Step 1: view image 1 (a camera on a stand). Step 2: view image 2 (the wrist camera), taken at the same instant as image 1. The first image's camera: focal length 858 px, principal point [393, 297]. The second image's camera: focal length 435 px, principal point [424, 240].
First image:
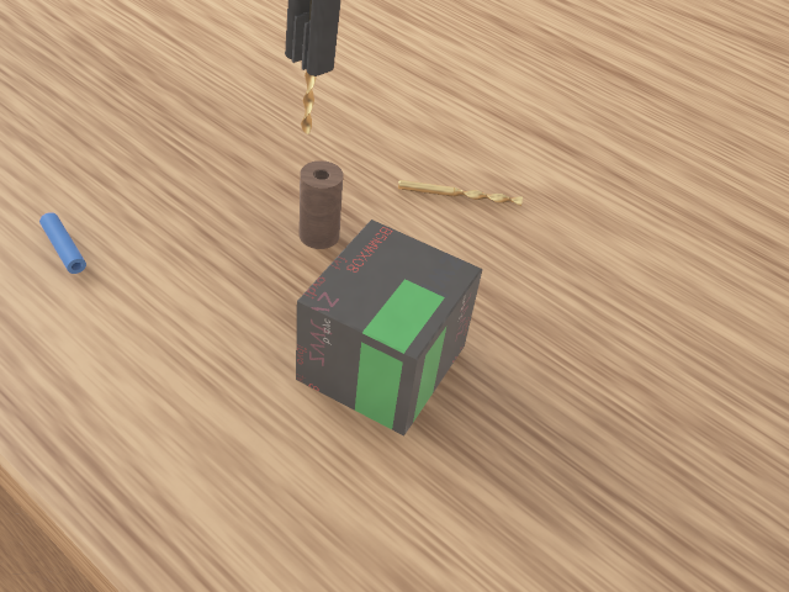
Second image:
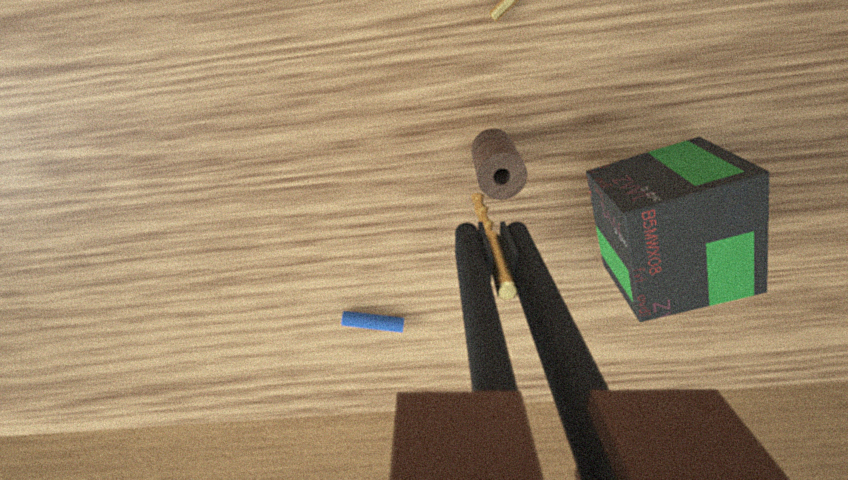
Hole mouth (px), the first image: [321, 174]
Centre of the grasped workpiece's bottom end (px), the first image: [305, 131]
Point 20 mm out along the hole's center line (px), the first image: [323, 134]
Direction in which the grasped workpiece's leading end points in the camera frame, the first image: [-0.14, 0.69, 0.71]
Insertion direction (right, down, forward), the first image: [-0.09, 0.68, 0.73]
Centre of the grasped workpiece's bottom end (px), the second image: [477, 195]
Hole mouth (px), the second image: [502, 176]
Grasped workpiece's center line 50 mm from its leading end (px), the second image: [501, 272]
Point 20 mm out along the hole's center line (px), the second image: [510, 198]
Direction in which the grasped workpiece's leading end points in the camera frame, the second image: [0.01, -0.43, 0.90]
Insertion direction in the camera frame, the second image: [0.03, -0.47, 0.88]
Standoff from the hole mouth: 15.9 mm
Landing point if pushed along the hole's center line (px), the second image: [474, 178]
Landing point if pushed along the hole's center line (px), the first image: [305, 162]
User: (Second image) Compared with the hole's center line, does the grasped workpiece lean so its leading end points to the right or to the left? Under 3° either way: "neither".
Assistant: neither
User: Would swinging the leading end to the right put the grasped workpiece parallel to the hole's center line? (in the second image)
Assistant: Yes
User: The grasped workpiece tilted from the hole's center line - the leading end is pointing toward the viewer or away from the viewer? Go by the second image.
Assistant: Away
